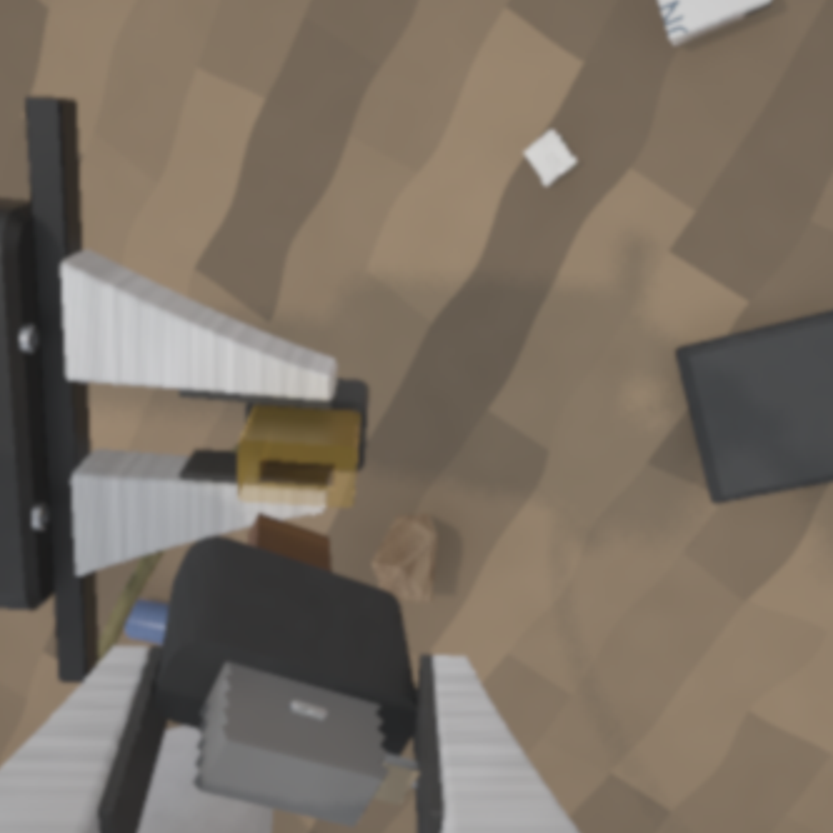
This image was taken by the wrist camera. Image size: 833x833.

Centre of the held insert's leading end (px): [289, 533]
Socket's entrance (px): [297, 474]
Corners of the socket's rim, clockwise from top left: [259, 460], [334, 465], [333, 487], [259, 483]
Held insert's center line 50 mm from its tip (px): [292, 752]
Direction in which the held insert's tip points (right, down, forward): [-0.18, -0.46, 0.87]
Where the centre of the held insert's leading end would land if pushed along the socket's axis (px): [295, 505]
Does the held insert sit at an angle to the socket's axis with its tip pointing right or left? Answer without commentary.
Left
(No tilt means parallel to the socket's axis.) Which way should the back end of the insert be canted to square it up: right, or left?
It should be canted left.
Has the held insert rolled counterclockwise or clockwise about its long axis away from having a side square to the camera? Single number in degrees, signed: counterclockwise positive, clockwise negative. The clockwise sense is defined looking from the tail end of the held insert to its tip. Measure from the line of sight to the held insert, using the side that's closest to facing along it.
-24
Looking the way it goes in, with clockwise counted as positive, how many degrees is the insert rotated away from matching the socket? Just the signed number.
+22
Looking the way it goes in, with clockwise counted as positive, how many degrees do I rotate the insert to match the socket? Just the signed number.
-22
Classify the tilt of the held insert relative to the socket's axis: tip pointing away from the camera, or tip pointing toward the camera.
Toward
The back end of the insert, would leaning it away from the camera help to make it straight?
No
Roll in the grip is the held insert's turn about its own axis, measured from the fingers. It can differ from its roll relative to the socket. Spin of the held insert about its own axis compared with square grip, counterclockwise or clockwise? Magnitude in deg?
Clockwise, 22°
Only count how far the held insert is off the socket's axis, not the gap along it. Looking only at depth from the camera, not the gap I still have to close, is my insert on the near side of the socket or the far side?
It's on the far side.
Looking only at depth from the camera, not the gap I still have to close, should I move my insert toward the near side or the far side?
Toward the near side.
